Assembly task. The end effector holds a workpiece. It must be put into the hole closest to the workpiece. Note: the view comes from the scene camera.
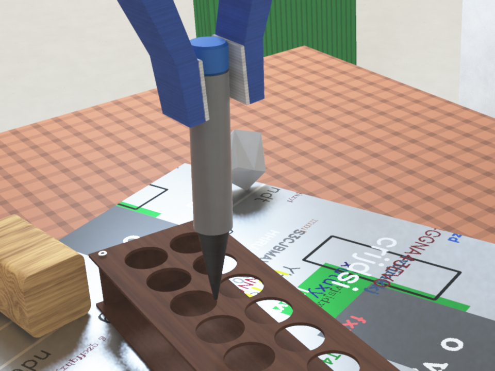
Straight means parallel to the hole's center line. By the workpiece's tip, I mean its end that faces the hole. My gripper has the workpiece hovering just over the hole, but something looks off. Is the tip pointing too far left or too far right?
Too far left.
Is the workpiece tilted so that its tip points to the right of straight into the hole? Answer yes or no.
no
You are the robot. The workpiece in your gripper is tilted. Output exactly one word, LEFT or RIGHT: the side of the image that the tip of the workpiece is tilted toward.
LEFT
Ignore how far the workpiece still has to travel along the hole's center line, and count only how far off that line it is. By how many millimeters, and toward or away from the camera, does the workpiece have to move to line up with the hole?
1.2 mm toward the camera.
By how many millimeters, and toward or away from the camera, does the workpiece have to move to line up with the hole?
1.2 mm toward the camera.
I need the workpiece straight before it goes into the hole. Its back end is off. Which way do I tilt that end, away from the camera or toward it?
Toward the camera.
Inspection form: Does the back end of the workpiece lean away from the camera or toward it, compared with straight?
The back end leans 2° away from the camera.
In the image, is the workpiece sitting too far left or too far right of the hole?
Left
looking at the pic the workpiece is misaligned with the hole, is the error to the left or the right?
to the left
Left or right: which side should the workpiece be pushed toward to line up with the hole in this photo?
right
